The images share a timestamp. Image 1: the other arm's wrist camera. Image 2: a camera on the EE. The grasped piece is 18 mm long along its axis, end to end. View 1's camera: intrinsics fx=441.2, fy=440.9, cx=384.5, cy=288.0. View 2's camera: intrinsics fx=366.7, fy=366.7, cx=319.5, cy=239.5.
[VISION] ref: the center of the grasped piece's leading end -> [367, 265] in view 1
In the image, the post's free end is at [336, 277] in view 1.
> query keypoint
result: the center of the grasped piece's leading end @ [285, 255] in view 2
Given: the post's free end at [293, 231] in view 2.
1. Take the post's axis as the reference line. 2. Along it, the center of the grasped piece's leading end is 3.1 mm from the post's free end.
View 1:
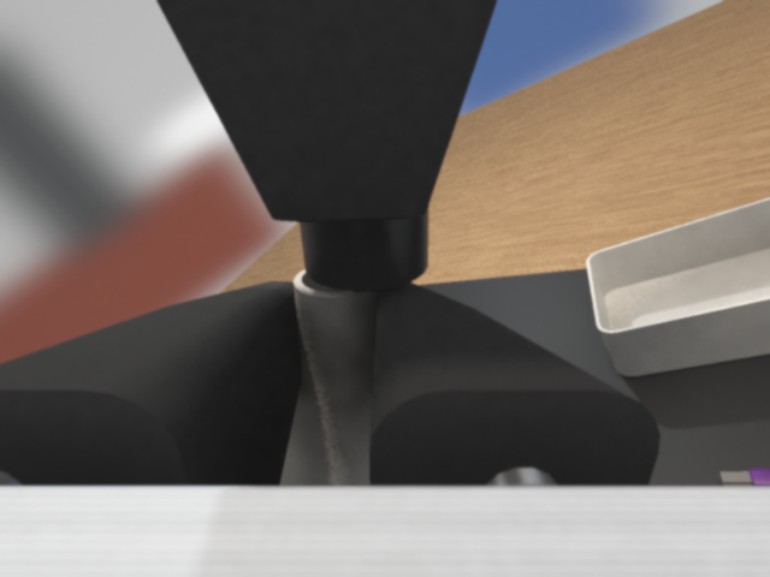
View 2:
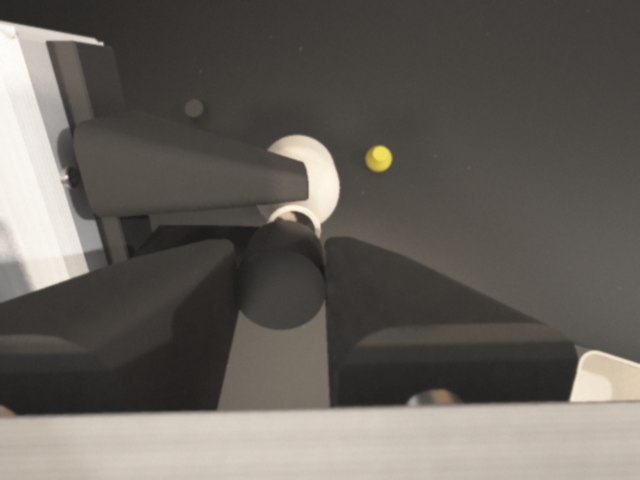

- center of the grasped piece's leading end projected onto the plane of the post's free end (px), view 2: [286, 250]
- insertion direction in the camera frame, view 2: [-0.04, -0.41, 0.91]
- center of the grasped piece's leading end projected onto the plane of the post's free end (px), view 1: [367, 282]
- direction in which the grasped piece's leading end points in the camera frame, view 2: [-0.02, -0.38, 0.92]
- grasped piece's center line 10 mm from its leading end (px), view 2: [282, 273]
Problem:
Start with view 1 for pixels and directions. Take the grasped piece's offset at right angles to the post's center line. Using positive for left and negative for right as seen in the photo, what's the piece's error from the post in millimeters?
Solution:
-5.2 mm
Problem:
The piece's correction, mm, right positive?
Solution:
-5.2 mm
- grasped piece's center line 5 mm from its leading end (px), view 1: [365, 236]
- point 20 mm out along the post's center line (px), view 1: [329, 155]
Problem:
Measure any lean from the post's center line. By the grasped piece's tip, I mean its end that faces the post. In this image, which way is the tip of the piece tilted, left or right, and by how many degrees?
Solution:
Right, 1.8 degrees
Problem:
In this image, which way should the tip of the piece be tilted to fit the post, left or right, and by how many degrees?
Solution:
Left, 1.8 degrees
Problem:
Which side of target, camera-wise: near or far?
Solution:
Near.
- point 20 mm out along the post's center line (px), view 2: [290, 268]
